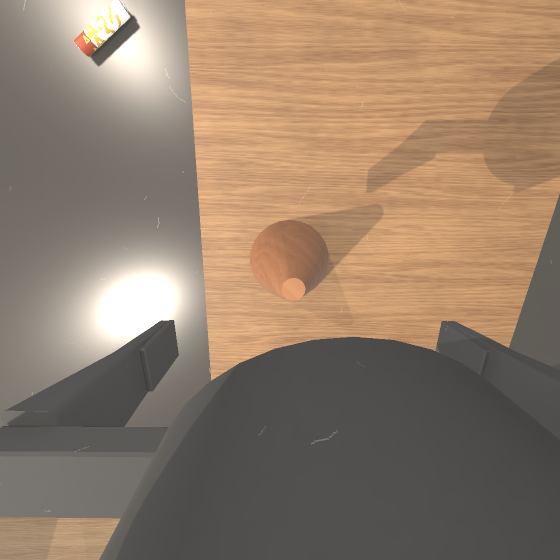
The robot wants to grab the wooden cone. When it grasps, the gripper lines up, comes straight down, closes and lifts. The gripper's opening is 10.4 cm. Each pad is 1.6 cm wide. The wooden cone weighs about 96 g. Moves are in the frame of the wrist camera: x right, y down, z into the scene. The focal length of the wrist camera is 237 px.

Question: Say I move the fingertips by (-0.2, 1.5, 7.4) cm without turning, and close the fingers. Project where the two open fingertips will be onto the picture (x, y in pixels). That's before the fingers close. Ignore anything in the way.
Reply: (219, 334) and (365, 334)

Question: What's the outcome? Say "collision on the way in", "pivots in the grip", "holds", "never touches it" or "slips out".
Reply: never touches it
